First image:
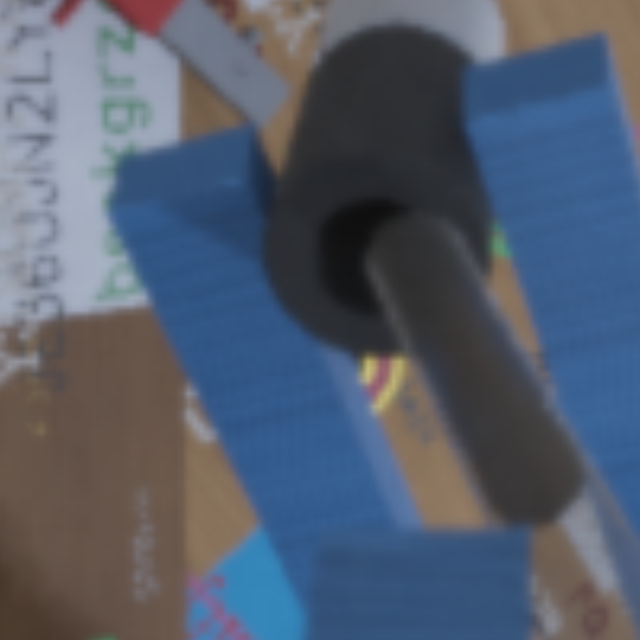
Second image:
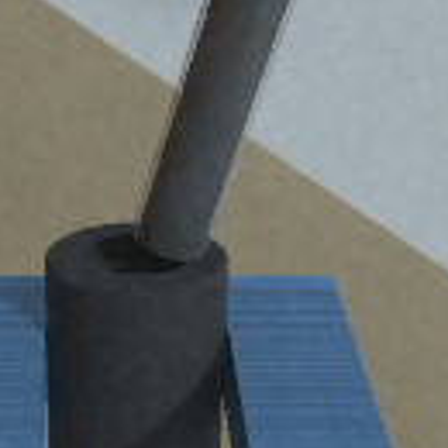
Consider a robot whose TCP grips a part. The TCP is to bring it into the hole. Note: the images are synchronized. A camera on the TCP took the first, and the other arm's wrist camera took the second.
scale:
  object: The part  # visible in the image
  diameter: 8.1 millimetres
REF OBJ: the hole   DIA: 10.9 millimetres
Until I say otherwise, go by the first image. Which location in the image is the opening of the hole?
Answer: [377, 259]
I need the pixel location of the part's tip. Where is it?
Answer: [413, 253]
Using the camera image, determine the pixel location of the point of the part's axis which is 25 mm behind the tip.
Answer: [488, 397]
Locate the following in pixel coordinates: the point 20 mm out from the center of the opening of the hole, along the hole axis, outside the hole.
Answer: [358, 374]
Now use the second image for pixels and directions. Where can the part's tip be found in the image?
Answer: [168, 243]
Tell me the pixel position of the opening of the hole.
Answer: [137, 253]
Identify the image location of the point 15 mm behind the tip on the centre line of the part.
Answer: [212, 110]
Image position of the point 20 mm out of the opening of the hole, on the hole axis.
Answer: [139, 62]
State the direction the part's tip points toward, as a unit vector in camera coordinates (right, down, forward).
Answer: [-0.26, 0.86, 0.43]
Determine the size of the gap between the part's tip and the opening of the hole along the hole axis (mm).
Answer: 1.1 mm
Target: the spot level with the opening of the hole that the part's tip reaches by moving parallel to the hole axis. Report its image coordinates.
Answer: [167, 253]
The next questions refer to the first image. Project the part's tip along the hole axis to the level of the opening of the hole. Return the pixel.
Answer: [413, 248]
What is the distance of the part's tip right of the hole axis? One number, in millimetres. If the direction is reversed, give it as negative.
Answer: +2.8
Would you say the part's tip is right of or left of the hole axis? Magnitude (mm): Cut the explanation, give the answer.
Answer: Right, 2.8 mm
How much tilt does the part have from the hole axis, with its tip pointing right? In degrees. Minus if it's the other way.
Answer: -15.5
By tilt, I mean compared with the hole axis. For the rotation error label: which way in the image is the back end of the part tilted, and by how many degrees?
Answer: Right, 15.5°
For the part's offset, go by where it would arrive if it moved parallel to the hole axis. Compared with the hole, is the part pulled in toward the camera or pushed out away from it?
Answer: Pulled in
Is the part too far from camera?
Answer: No
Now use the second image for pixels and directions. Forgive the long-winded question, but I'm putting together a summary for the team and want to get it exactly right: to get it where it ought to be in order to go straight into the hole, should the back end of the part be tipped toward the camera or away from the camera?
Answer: Away
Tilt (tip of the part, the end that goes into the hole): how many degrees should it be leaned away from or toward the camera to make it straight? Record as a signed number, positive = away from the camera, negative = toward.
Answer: -3.5°
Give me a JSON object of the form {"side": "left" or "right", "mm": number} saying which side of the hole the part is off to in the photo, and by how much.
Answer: {"side": "right", "mm": 3.2}
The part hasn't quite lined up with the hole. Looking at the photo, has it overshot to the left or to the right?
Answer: It has overshot to the right.
